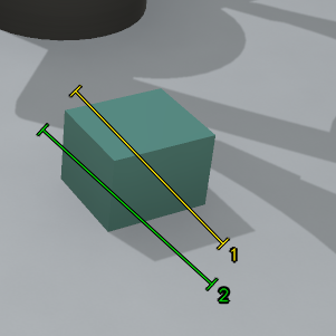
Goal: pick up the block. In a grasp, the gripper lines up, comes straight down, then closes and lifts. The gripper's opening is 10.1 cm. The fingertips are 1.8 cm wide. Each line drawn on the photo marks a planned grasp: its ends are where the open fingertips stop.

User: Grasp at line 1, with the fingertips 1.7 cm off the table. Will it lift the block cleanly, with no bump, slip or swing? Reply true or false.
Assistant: true
